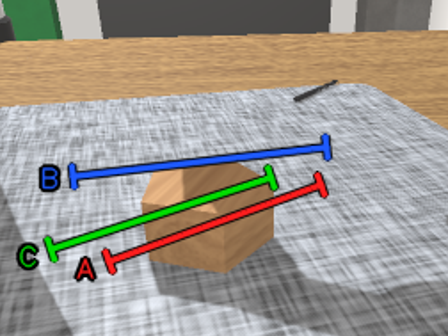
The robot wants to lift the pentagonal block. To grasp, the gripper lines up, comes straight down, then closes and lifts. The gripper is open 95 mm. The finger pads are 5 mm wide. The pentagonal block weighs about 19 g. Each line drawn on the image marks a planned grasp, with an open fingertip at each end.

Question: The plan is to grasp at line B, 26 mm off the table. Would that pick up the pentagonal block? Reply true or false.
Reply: false
